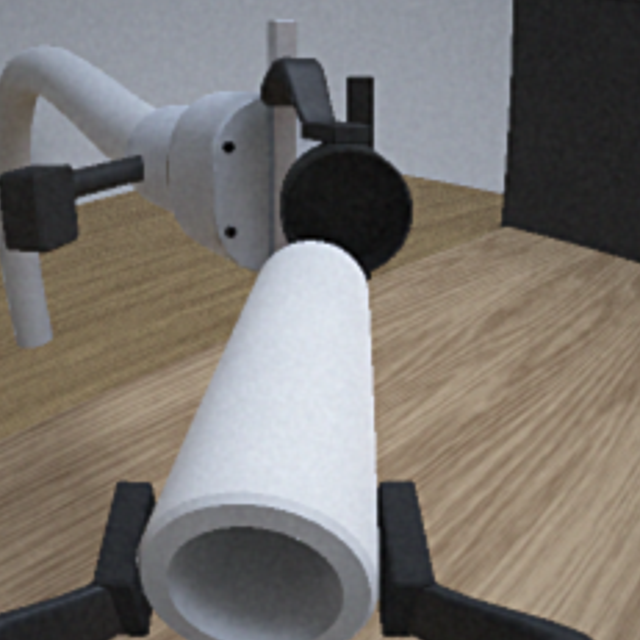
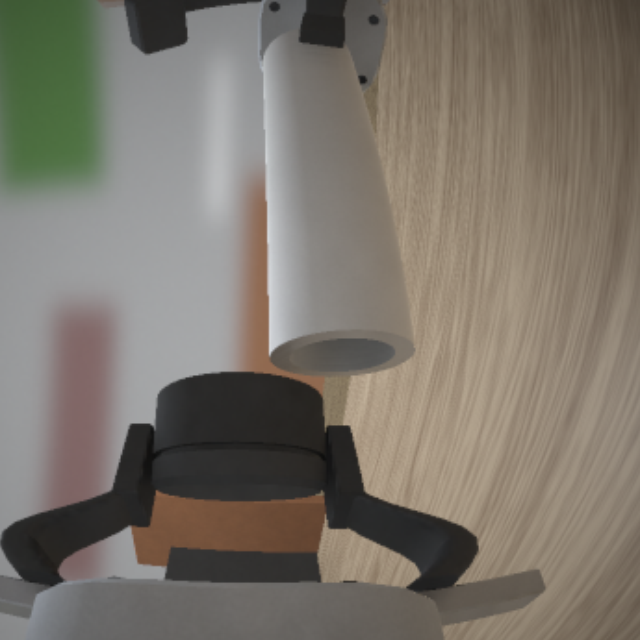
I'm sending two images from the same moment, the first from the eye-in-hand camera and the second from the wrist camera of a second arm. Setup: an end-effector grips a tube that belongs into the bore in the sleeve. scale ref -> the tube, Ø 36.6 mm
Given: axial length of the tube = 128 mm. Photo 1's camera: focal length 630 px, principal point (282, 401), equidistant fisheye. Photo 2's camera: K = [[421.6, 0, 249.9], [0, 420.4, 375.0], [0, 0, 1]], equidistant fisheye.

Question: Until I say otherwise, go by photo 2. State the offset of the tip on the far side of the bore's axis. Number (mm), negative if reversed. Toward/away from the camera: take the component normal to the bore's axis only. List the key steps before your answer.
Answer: Photo 2: tip at (342, 357), bore at (240, 403)
Photo 1: tip at (311, 296), bore at (347, 213)
Let g be the gap along the axis, d the offset away from photo 2's camera, and s the offset to the right in photo 2
s ≈ 26.6 mm
In photo 2 it looks 11.6 mm out along the axis: 0.95 g - 0.32 d + 0.04 s = 11.6
In photo 1 it looks -21.9 mm across the axis (right is positive): 0.84 d - 0.54 s = -21.9
Solving: g = 8.1 mm, d = -9.0 mm
Final answer: -9.0

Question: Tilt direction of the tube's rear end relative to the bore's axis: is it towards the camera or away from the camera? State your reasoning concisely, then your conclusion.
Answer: Tip at (342, 357)
50 mm back along its center line: (327, 199)
If it were straight, that would be at (325, 211)
The difference has a component of 12.7 px towards the camera
At about 2.28 px/mm, that's 12.7 / 2.28 = 5.6 mm
Its rear end leans asin(5.6 / 50) = 6° that way, so its tip points away from the camera
Final answer: towards
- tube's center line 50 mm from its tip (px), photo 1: (298, 362)
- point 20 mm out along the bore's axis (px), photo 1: (354, 228)
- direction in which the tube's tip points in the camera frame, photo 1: [0.11, -0.49, 0.87]
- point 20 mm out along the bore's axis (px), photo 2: (241, 335)
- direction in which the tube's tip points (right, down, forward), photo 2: [0.00, 0.96, -0.27]
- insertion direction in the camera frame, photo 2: [0.00, 0.93, -0.38]
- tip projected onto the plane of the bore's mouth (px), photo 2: (345, 387)
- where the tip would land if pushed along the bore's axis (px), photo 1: (310, 287)

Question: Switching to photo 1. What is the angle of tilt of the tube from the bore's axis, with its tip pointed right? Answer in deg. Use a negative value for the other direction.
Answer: 6

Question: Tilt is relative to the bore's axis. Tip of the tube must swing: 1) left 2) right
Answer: 1
